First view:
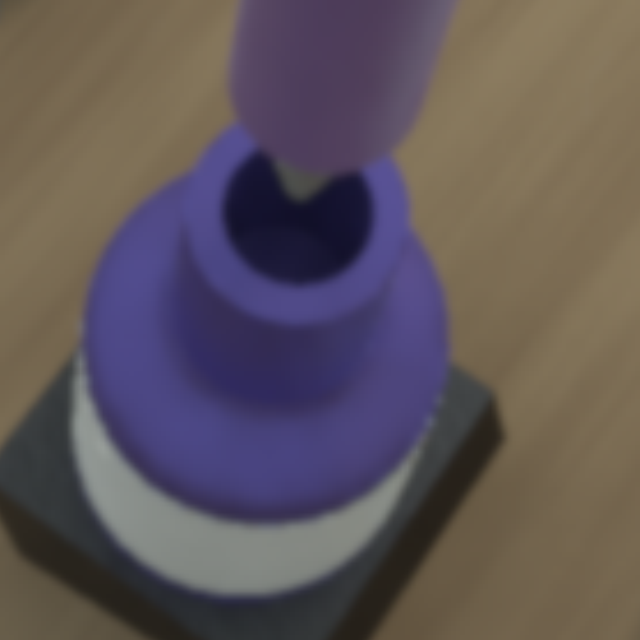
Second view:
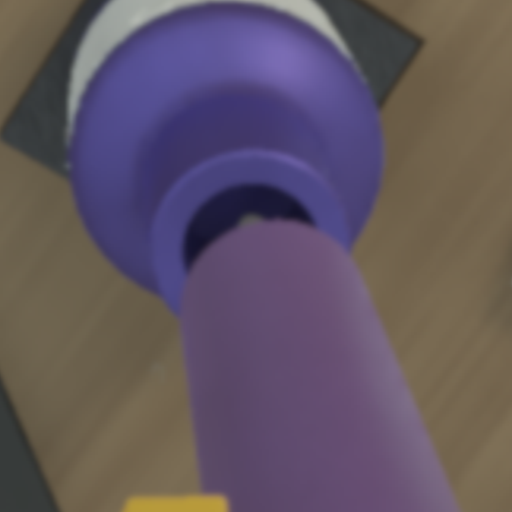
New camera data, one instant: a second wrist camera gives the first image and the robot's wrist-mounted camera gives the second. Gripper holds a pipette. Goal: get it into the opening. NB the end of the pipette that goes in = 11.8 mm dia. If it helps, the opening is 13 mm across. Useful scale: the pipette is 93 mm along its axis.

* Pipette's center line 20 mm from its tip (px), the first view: (322, 96)
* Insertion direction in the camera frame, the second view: [-0.14, -0.19, 0.97]
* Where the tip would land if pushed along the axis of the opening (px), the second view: (251, 227)
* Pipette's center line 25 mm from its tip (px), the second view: (275, 316)
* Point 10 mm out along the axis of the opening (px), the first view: (309, 168)
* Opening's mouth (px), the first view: (298, 211)
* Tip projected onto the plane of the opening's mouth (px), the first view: (299, 185)
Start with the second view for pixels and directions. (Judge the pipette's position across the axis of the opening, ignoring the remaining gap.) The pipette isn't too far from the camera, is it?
No, it isn't.
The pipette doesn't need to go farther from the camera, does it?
Yes, it does.
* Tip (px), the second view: (251, 227)
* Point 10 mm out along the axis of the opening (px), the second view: (260, 283)
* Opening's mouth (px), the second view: (251, 249)
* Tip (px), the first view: (299, 185)
